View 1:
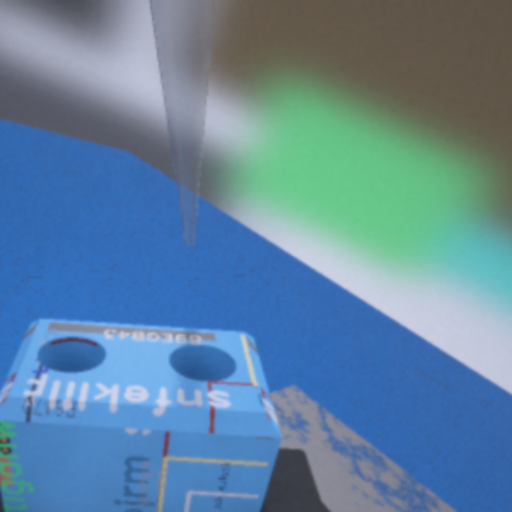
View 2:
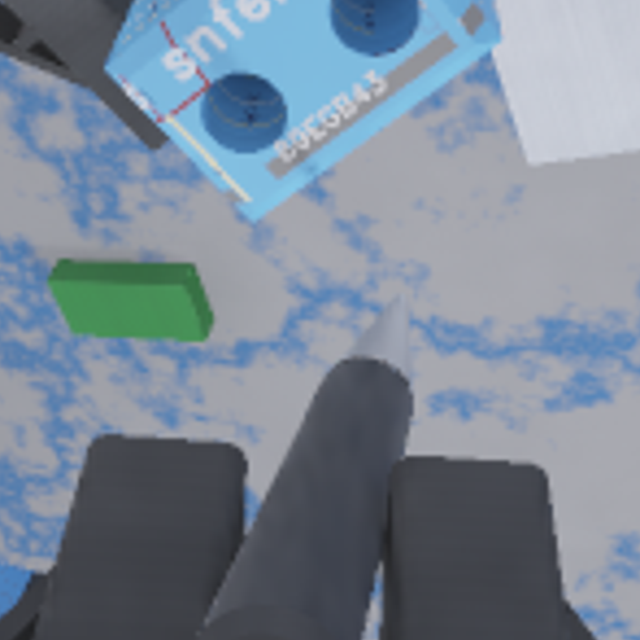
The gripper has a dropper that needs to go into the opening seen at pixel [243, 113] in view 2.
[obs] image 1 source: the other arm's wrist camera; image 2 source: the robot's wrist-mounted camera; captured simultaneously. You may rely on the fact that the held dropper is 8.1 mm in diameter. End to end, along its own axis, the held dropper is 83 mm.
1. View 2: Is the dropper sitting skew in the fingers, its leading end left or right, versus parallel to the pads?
Right

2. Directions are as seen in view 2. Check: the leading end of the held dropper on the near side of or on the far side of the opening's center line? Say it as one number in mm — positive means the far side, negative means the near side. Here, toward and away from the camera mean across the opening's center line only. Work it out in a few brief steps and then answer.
View 2: leading end at [400, 301], opening at [243, 113]
View 1: leading end at [189, 242], opening at [202, 362]
Let g be the gap along the axis, d the offset away from view 2's camera, and s the offset to the right in view 2
s ≈ 18.9 mm
In view 2 it looks 15.8 mm out along the axis: 0.43 g + 0.89 d - 0.14 s = 15.8
In view 1 it looks 19.6 mm out along the axis: 0.85 g + 0.43 d + 0.31 s = 19.6
Solving: g = 7.5 mm, d = 17.1 mm
Final answer: 17.1

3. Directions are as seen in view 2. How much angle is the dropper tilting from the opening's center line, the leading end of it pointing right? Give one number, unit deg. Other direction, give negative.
7

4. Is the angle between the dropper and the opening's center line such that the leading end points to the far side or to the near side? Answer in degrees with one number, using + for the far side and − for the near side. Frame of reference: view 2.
20

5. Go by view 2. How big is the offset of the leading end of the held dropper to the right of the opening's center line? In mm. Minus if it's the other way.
18.9

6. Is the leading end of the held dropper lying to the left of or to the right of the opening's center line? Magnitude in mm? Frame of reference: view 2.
Right, 18.9 mm
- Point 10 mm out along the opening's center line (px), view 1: [212, 295]
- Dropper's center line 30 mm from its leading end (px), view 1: [183, 36]
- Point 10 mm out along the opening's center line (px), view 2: [234, 156]
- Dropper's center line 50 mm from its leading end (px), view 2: [347, 454]
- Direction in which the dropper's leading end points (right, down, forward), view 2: [0.10, -0.26, 0.96]
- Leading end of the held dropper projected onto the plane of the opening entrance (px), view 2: [400, 266]
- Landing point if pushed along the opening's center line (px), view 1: [185, 284]
